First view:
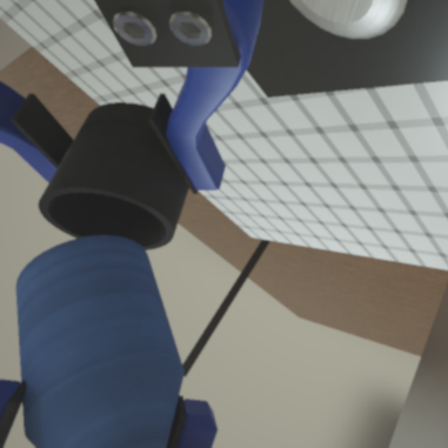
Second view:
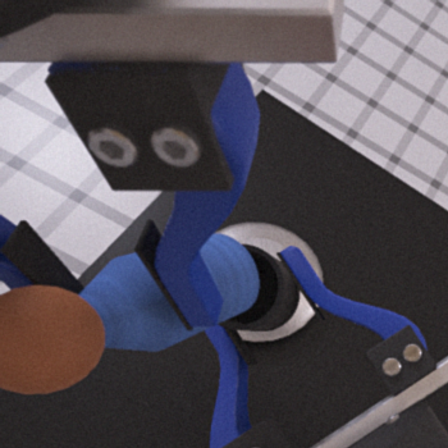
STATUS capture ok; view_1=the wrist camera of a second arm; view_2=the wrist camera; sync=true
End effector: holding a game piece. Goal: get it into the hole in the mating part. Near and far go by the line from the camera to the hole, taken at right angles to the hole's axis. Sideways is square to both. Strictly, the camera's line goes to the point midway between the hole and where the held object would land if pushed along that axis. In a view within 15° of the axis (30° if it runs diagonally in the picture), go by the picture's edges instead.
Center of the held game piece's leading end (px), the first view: (87, 274)
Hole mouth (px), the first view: (109, 222)
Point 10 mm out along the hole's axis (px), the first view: (91, 263)
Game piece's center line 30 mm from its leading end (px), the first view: (112, 404)
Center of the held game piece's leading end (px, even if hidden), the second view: (227, 273)
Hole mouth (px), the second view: (240, 286)
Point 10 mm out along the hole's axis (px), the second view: (228, 282)
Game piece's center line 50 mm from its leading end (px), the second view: (46, 337)
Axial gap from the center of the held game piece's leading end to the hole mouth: 11.5 mm
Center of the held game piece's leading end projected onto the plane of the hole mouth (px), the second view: (240, 279)
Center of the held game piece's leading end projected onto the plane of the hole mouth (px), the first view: (108, 227)

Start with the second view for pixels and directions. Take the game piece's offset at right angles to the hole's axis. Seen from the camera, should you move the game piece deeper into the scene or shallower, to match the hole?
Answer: Shallower

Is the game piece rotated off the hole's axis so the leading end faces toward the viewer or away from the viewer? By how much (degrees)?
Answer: Toward, 17 deg

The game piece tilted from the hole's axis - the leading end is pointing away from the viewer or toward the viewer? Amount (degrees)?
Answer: Toward, 17 deg

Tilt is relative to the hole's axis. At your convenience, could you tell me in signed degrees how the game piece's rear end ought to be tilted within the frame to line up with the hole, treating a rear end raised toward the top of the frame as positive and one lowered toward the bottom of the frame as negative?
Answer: +29°

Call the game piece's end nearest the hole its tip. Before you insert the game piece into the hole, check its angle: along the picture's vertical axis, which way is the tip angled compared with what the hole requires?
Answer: Up
